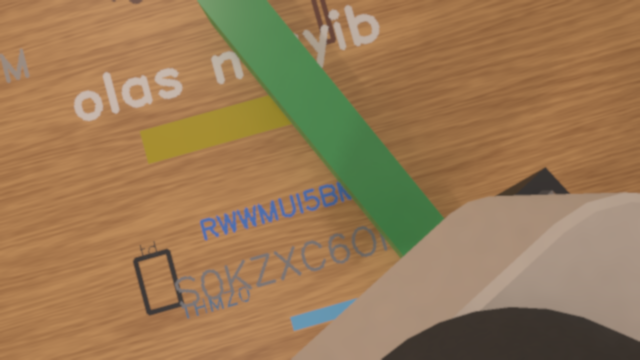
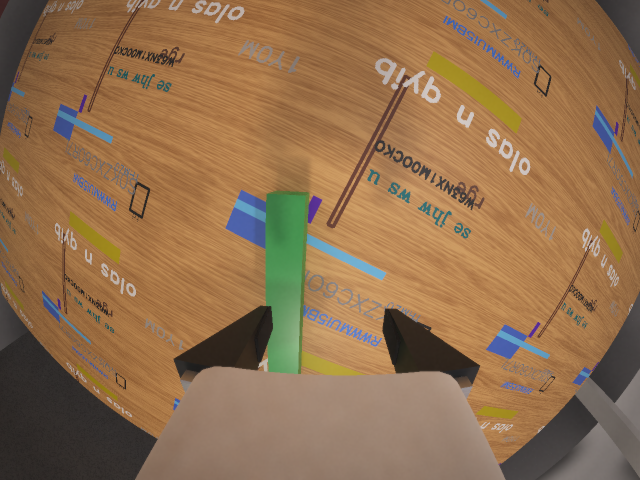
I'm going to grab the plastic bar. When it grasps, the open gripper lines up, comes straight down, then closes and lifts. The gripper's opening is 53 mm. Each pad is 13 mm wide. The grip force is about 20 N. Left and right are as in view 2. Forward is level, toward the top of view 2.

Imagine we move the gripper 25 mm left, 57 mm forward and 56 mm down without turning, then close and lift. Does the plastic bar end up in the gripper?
Yes.

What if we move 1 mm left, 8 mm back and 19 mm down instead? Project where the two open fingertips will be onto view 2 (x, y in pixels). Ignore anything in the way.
(279, 312) and (374, 314)

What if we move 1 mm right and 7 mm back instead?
(275, 329) and (384, 331)

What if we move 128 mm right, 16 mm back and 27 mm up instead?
(526, 359) and (581, 341)

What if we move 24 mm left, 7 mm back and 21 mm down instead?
(241, 306) and (333, 311)
